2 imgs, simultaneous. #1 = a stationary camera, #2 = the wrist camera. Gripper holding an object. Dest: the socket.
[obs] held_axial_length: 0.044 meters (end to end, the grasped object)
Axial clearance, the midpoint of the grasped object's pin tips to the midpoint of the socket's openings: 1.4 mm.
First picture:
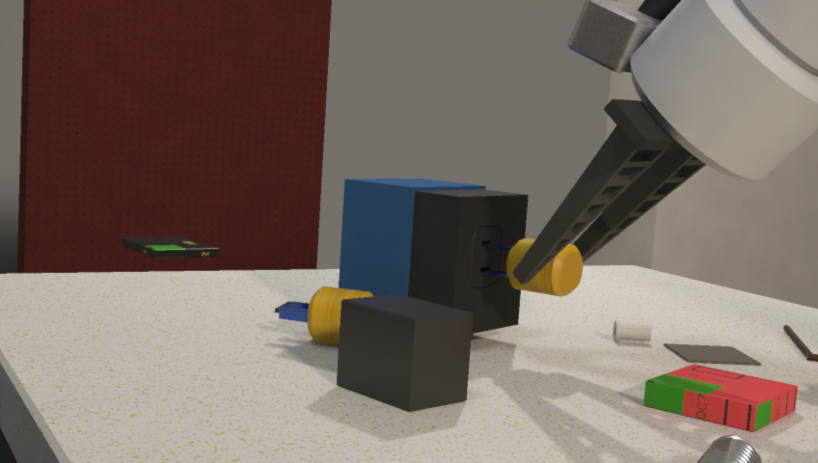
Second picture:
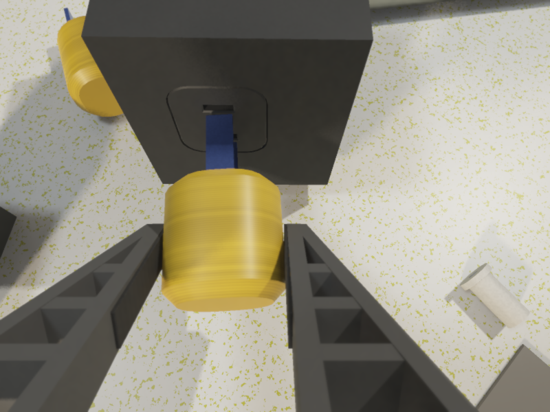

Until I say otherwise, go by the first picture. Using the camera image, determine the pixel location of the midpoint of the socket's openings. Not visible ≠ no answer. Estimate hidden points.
(486, 256)
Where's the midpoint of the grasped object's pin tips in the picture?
(489, 258)
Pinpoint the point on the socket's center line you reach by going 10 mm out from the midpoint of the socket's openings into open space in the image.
(503, 259)
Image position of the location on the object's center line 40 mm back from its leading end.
(564, 270)
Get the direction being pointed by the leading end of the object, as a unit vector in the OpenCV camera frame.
[-0.81, -0.12, 0.58]
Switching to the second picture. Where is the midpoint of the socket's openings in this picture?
(220, 123)
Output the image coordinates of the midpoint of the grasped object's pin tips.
(222, 129)
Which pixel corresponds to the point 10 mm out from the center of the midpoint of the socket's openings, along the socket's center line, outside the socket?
(218, 158)
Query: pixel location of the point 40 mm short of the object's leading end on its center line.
(225, 286)
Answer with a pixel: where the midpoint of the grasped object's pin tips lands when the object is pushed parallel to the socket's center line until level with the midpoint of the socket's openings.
(222, 125)
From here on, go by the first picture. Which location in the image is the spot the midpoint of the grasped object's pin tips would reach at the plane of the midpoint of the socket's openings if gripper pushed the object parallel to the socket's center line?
(486, 258)
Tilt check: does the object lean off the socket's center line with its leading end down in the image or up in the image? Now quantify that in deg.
down, 1 degree
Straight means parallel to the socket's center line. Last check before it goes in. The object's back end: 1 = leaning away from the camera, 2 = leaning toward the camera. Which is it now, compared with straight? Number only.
1
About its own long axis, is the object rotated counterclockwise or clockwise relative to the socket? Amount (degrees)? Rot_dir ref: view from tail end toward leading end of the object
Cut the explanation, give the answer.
counterclockwise, 1 degree
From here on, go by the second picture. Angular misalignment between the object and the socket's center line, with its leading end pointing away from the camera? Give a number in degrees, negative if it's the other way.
1
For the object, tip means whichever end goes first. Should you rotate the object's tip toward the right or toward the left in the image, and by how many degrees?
Toward the right, 4°
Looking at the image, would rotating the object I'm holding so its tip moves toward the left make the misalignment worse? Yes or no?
Yes
